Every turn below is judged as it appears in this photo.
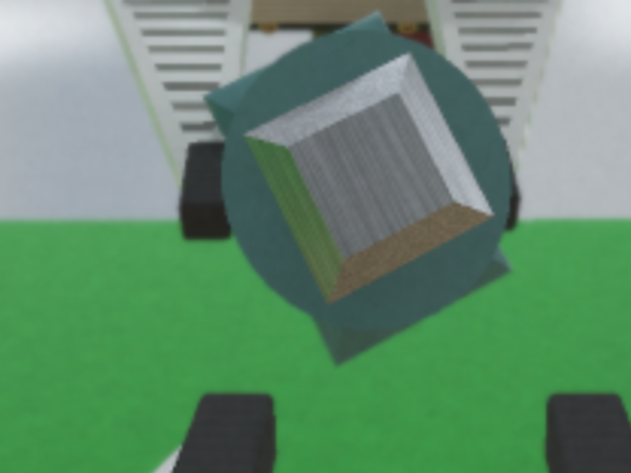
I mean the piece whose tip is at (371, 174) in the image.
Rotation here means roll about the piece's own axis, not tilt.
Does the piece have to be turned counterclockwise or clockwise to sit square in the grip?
clockwise
